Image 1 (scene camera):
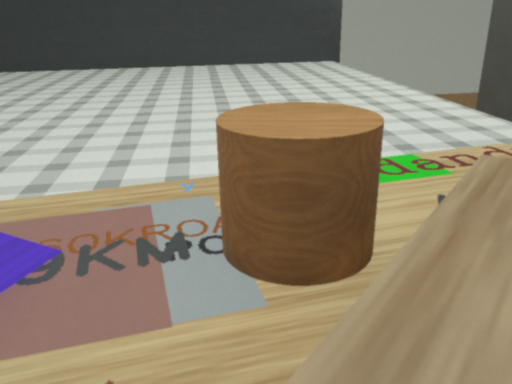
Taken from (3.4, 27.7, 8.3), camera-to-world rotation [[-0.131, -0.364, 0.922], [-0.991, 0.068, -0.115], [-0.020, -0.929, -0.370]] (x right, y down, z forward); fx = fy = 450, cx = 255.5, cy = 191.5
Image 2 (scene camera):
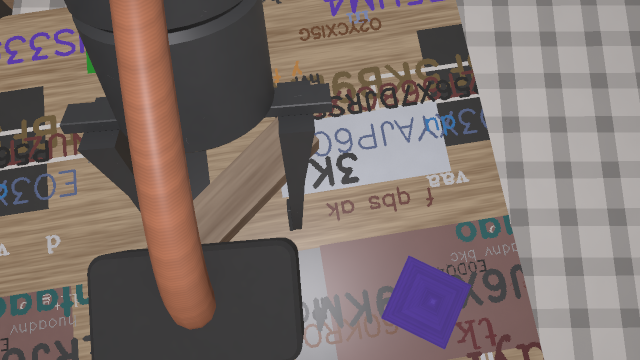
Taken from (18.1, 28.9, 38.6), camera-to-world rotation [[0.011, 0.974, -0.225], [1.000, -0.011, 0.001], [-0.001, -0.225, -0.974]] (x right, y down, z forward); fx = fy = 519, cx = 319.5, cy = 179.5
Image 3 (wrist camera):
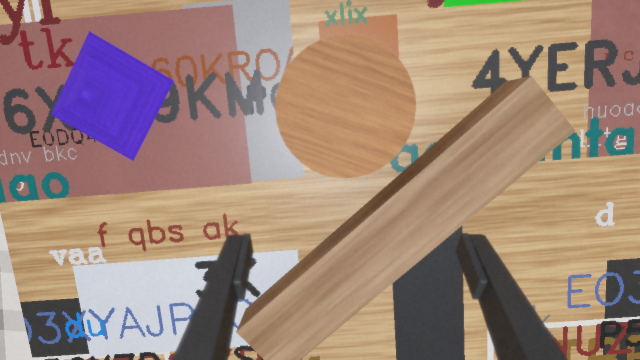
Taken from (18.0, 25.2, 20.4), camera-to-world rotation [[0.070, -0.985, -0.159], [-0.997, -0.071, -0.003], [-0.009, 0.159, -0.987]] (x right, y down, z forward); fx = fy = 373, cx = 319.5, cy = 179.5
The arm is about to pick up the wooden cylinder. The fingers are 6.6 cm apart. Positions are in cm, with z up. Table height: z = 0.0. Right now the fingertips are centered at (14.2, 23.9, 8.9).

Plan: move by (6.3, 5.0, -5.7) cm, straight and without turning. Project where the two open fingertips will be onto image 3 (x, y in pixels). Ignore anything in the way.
(169, 57) and (317, 56)

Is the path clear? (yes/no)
no
